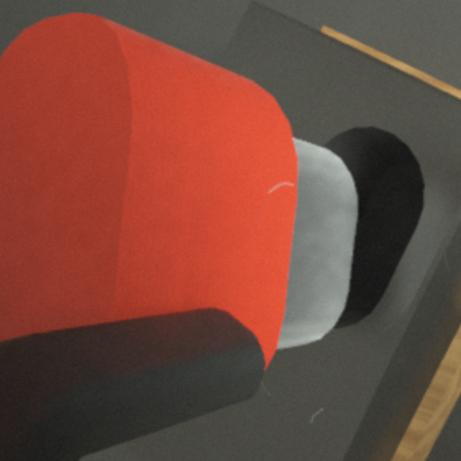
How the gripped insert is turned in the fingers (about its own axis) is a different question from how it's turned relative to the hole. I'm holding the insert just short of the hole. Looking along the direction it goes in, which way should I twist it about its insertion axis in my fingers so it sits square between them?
Clockwise
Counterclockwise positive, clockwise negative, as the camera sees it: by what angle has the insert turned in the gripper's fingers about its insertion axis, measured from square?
22°
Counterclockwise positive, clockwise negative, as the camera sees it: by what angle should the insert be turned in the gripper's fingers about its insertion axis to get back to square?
-22°
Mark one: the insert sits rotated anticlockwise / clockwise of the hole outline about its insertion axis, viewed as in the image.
anticlockwise
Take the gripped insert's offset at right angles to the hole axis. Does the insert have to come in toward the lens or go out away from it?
in
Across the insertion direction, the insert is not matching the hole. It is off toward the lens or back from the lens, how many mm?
Back from the lens, 2.0 mm.
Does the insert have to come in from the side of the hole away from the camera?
Yes
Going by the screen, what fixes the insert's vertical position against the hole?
Bring it higher
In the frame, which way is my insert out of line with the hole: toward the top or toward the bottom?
bottom
